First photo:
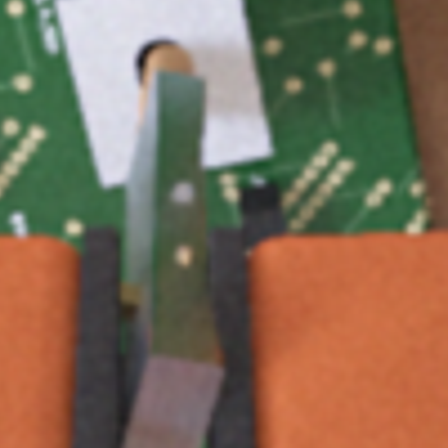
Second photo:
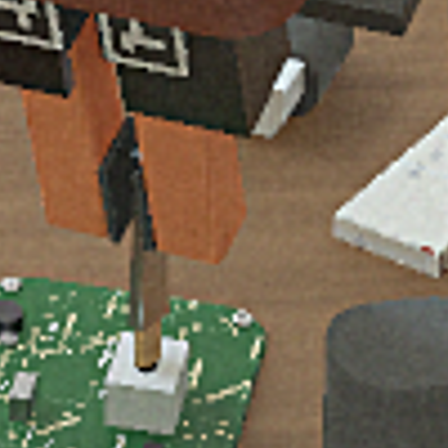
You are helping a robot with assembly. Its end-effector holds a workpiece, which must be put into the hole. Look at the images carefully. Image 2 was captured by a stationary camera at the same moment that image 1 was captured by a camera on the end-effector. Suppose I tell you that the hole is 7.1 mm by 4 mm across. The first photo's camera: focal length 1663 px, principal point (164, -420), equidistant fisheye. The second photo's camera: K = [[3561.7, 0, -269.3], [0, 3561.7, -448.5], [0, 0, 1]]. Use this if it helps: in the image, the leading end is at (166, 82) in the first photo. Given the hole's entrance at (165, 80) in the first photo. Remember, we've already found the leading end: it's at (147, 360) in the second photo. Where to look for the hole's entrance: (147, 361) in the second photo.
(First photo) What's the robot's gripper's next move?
Swing the workpiece's rear end 5° further from the camera, pivoting on its leading end. Turn it 24° anticlockwise, as seen from its rear end. Then push it straight in.
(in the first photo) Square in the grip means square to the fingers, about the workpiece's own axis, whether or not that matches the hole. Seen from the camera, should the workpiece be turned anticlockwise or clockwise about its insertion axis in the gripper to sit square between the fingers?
Anticlockwise
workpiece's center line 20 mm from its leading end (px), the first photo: (166, 209)
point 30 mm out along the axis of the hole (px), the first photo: (183, 323)
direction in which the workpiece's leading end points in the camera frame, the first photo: [0.00, -0.11, 0.99]
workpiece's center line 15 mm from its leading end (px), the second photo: (148, 288)
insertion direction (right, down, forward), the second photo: [0.04, 0.92, 0.40]
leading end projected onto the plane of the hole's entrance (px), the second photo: (147, 361)
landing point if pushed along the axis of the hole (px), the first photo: (165, 80)
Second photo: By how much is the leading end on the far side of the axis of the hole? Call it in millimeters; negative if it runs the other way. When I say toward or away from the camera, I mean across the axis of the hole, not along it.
0.0
